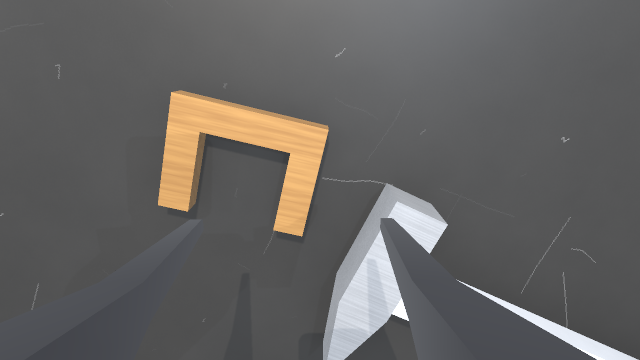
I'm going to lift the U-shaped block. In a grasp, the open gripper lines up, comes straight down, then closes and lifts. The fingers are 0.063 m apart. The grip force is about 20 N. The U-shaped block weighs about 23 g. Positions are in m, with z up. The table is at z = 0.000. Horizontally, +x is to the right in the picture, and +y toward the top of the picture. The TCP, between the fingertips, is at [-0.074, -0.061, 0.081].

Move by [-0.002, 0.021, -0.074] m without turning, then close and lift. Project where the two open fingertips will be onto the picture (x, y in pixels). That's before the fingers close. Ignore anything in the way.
[237, 130] and [356, 129]

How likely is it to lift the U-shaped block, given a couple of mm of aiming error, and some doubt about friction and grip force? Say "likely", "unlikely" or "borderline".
unlikely
